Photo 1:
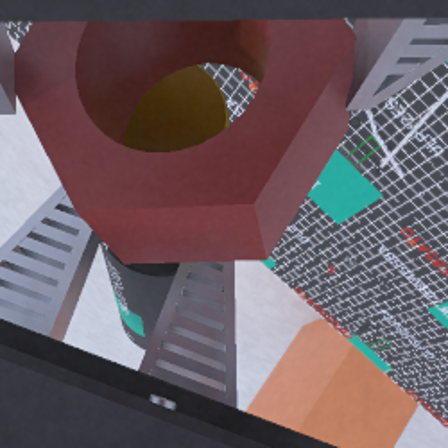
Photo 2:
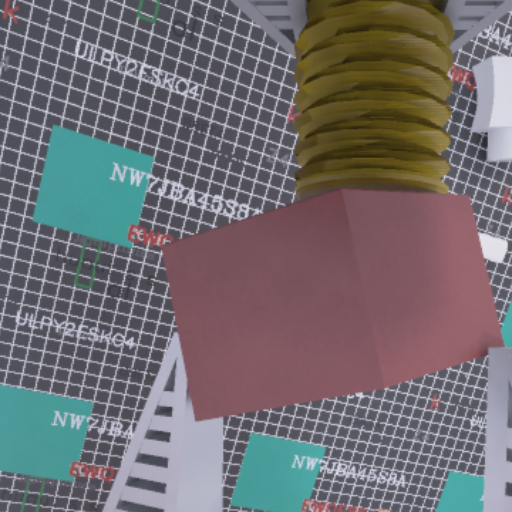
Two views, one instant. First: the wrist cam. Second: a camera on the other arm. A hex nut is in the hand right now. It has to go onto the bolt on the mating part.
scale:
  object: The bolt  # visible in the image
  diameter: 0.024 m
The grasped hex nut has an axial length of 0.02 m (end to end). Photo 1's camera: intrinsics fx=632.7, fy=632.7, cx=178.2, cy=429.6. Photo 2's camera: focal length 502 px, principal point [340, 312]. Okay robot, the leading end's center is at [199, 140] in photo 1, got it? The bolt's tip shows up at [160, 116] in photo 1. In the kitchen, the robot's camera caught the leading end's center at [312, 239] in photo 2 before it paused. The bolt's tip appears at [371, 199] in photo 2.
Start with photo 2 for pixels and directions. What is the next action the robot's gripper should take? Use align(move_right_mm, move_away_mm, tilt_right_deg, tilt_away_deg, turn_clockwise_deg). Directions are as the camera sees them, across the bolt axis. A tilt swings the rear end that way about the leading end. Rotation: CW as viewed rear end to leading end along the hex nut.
align(8.5, 4.8, -13, 5, 0)
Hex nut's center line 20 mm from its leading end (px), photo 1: [170, 57]
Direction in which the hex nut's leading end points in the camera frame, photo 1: [0.21, 0.07, 0.97]
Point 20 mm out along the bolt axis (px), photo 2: [369, 331]
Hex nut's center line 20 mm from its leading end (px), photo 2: [342, 377]
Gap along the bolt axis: 6.6 mm
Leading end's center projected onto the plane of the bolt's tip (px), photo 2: [313, 192]
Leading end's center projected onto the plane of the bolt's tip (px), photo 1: [197, 161]
